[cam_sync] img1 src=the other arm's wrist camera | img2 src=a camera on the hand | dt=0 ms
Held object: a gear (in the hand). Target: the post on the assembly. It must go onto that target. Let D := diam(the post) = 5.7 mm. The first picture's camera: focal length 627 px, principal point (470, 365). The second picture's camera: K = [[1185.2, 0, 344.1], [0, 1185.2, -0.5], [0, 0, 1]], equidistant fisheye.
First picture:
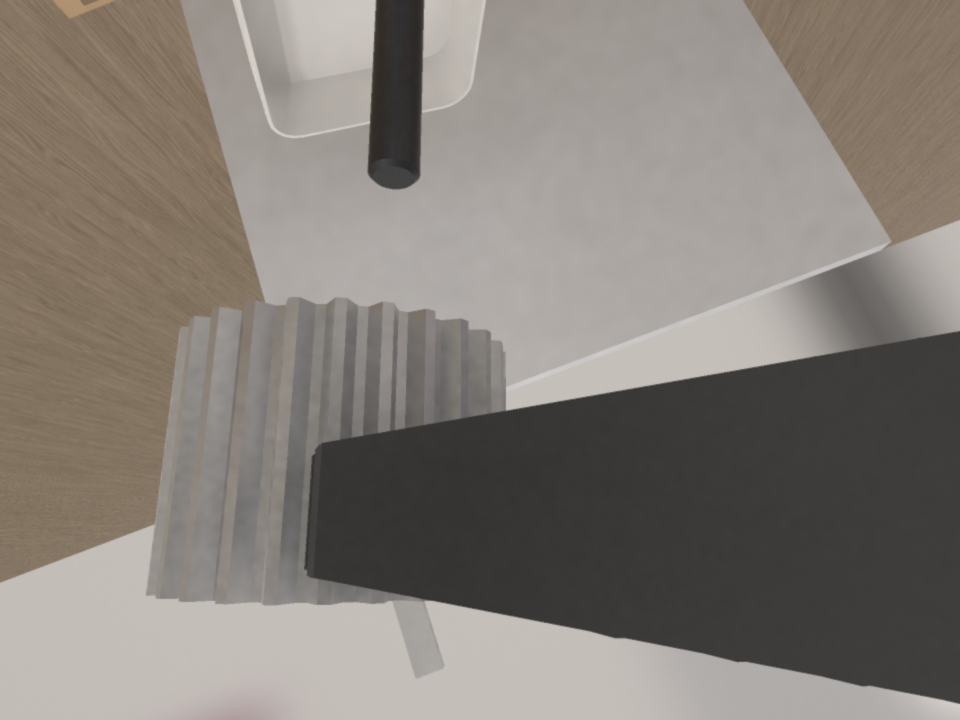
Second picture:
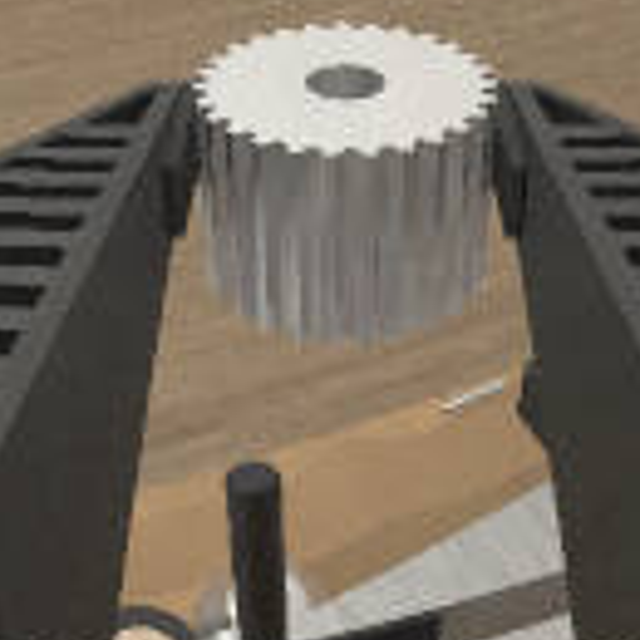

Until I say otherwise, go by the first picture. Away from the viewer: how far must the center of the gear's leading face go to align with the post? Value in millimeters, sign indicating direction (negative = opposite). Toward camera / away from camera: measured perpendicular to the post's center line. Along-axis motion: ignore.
+9.9
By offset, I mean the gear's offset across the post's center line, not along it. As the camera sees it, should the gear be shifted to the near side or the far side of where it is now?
the far side
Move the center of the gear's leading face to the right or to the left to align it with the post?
right
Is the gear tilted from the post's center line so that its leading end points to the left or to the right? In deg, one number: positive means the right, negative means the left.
0
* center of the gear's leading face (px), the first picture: (349, 354)
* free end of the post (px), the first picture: (393, 178)
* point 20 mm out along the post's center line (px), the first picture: (387, 355)
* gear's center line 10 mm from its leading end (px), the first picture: (342, 475)
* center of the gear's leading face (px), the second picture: (345, 260)
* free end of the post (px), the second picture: (252, 475)
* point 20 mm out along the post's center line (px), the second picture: (243, 318)
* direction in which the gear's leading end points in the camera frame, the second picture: [0.00, 0.93, 0.37]
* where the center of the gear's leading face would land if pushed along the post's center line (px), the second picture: (344, 442)
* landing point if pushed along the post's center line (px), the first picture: (361, 116)
